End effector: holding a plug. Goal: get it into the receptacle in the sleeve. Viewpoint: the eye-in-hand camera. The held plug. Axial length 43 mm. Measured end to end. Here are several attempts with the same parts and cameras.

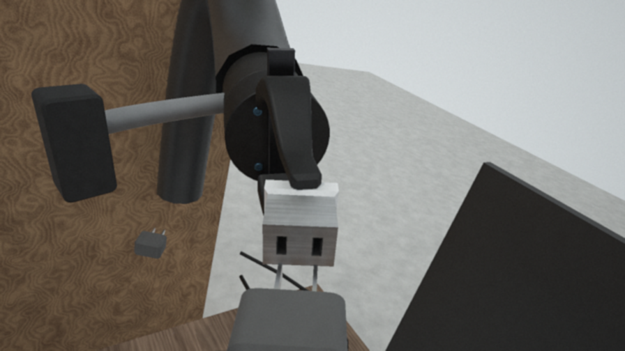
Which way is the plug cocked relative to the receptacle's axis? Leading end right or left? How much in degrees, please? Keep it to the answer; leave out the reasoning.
Right, 3 deg
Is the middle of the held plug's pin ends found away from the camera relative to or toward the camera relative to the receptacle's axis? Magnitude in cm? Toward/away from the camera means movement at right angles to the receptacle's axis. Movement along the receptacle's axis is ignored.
Away, 0.94 cm
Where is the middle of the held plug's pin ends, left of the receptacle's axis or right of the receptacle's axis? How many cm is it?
Left, 0.02 cm
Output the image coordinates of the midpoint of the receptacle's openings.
(299, 246)

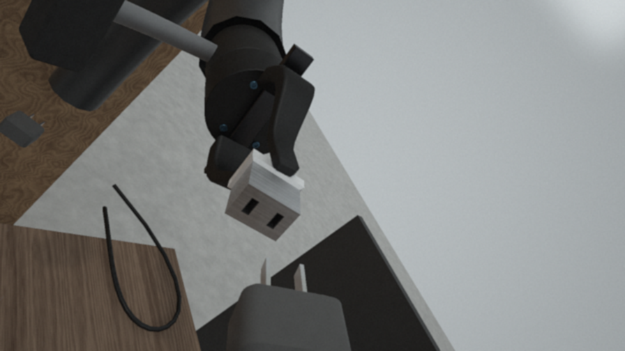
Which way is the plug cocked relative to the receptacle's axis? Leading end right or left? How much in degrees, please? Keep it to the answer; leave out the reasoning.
Left, 4 deg
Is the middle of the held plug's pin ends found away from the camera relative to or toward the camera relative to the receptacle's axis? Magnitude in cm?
Away, 0.17 cm
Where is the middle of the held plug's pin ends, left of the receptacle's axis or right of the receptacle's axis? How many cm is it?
Right, 0.91 cm
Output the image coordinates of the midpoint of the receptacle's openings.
(262, 213)

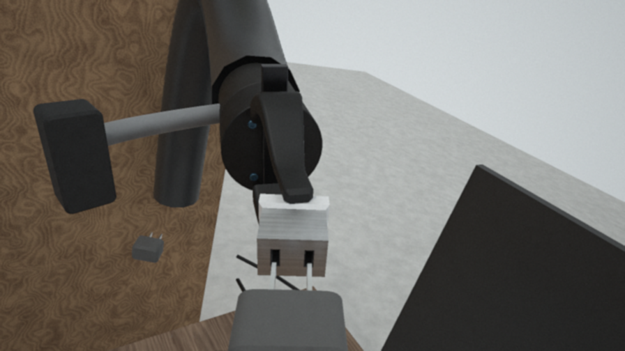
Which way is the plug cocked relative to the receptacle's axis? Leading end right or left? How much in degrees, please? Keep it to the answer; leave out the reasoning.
0 deg
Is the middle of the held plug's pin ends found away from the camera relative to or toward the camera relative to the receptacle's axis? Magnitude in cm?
0.00 cm
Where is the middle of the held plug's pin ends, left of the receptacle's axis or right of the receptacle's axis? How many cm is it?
0.00 cm
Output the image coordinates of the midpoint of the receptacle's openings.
(292, 258)

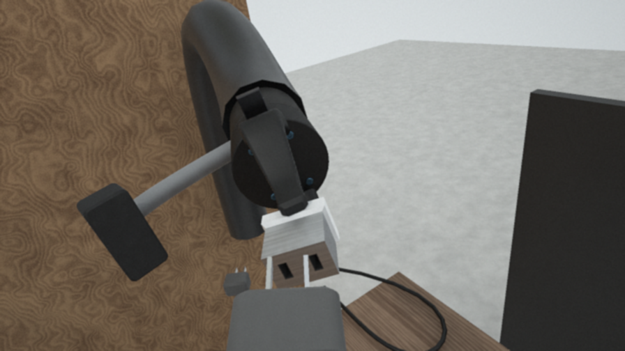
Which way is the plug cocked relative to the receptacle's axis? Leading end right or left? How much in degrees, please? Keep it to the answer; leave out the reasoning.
Left, 2 deg
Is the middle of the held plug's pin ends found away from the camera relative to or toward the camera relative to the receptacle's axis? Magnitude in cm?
Toward, 1.12 cm
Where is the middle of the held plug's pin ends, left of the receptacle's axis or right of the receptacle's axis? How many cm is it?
Left, 0.48 cm
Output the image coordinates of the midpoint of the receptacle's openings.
(300, 266)
